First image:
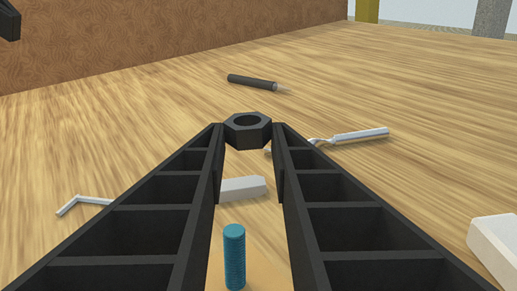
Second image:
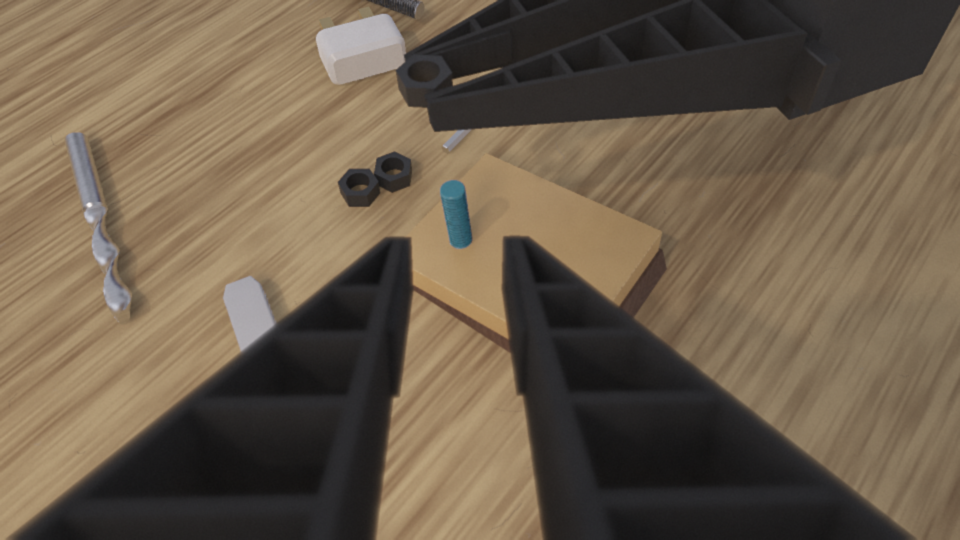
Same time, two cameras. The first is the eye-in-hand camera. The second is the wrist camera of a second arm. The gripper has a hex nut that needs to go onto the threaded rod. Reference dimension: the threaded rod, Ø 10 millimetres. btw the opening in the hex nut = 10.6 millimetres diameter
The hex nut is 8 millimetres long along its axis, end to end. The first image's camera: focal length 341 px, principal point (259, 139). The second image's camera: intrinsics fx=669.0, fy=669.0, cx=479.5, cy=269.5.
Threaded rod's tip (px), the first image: (234, 230)
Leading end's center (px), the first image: (248, 140)
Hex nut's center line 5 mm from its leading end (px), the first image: (247, 128)
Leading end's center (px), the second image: (426, 91)
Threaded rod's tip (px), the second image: (452, 188)
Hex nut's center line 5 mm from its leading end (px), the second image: (424, 79)
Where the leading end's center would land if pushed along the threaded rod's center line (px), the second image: (442, 178)
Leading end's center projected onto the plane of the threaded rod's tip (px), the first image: (249, 227)
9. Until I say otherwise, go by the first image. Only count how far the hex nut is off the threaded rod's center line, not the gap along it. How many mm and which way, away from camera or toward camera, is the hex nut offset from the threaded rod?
1.7 mm away from the camera.
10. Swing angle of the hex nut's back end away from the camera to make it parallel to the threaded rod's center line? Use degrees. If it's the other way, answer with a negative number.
2
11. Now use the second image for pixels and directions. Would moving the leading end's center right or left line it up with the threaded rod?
Right
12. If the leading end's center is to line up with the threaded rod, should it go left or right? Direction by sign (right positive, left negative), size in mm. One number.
3.2
